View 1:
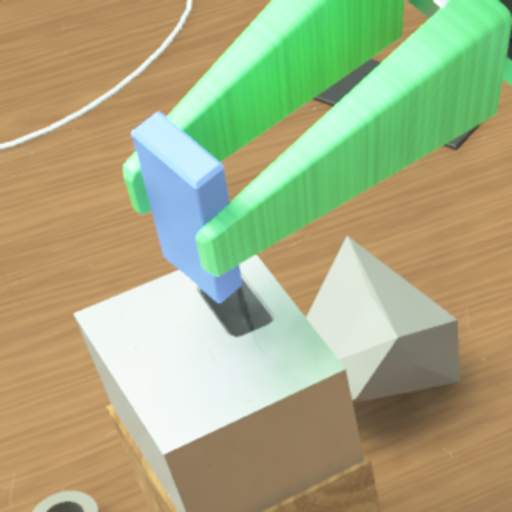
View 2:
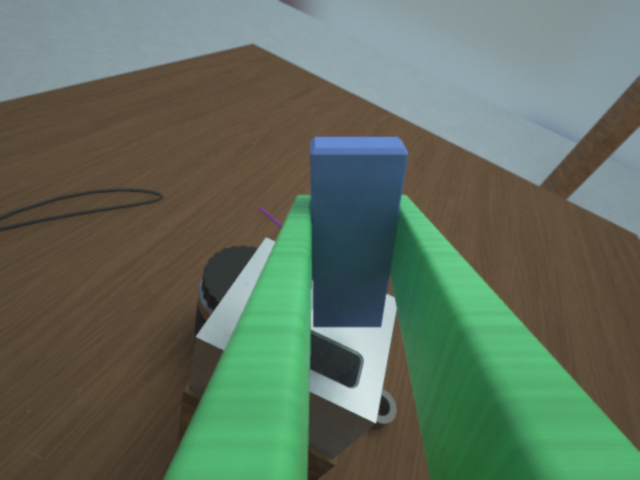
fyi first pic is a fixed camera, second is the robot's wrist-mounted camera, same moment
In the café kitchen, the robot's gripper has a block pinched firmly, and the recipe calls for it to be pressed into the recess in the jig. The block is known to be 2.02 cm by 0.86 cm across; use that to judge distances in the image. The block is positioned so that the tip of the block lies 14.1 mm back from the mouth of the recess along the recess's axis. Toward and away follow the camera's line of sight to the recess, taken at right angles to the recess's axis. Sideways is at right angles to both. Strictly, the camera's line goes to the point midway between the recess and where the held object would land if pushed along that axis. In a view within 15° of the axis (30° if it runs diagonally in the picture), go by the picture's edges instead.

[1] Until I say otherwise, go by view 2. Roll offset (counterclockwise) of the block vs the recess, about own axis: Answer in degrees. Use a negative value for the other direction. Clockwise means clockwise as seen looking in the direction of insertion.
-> 17
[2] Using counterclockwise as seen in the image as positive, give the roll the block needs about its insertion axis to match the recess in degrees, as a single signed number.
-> -17
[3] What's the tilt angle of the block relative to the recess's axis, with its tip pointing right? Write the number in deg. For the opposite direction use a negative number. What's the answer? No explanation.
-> 19
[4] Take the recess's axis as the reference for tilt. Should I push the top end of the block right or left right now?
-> Right
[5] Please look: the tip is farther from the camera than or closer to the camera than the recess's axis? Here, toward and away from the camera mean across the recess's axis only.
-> farther
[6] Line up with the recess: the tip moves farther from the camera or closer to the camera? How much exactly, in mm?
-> 5.6 mm closer
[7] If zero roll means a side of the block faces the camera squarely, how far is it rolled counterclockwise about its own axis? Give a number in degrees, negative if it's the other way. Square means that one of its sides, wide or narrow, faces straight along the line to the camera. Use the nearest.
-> 6
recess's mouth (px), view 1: (235, 302)
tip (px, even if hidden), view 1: (203, 271)
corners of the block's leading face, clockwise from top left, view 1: (167, 257), (187, 240), (239, 285), (219, 302)
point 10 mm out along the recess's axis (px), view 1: (227, 274)
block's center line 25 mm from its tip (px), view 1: (192, 220)
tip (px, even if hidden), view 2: (346, 318)
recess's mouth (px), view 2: (325, 355)
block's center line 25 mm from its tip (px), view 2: (350, 254)
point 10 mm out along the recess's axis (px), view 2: (336, 340)
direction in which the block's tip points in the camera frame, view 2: [0.00, 0.81, 0.58]
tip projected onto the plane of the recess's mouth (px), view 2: (331, 341)
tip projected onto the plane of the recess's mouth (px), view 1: (215, 310)
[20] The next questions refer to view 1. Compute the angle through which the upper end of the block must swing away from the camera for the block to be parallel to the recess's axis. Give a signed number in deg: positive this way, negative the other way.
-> 19
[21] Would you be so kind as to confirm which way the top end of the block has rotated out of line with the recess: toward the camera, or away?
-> Toward
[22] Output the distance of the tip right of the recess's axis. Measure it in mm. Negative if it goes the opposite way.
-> -5.6
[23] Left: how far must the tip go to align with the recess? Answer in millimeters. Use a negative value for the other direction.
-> -5.6
